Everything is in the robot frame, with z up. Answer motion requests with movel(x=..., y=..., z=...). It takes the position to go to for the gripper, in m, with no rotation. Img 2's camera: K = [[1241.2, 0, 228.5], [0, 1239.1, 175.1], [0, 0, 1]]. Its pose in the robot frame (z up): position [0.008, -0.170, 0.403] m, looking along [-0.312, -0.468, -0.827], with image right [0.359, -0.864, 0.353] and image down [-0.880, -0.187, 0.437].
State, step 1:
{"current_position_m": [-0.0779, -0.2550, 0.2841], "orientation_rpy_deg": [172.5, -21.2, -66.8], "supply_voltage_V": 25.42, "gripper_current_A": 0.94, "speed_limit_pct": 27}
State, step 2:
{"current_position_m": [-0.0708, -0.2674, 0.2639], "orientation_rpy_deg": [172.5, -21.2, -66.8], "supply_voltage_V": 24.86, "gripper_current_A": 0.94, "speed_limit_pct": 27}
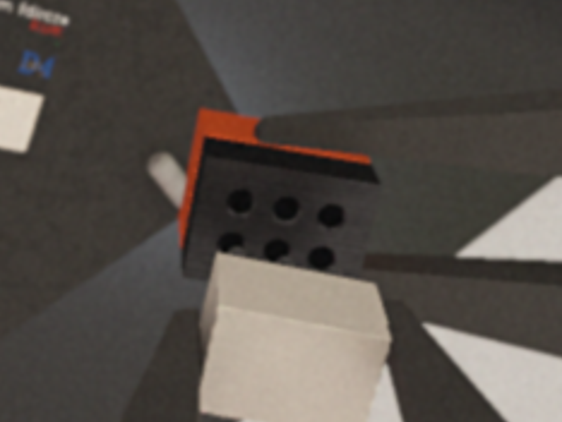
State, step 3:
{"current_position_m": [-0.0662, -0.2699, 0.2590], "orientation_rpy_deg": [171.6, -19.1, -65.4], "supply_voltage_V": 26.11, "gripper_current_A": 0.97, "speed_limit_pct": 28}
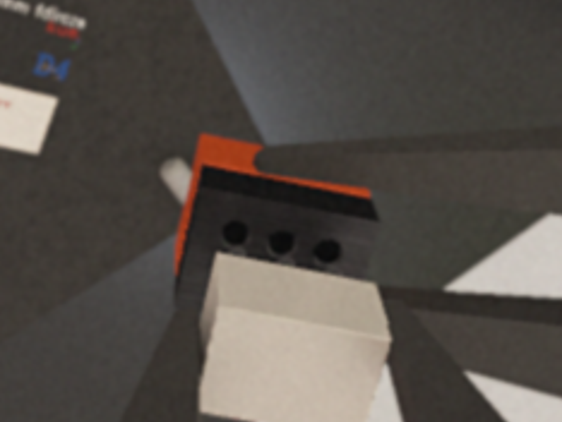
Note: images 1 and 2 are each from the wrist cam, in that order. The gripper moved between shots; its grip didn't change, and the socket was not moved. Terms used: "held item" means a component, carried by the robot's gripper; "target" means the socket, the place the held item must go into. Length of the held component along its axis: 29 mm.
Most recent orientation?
[171.6, -19.1, -65.4]

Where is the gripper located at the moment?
[-0.0662, -0.2699, 0.2590]

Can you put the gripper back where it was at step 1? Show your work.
Now at [-0.0662, -0.2699, 0.2590]
Move by [-0.0117, 0.0149, 0.0251]
x: -0.0662 - 0.0117 = -0.0779
y: -0.2699 + 0.0149 = -0.2550
z: 0.2590 + 0.0251 = 0.2841
Answer: movel(x=-0.0779, y=-0.2550, z=0.2841)

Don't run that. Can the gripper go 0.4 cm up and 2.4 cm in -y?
movel(x=-0.0662, y=-0.2939, z=0.2630)
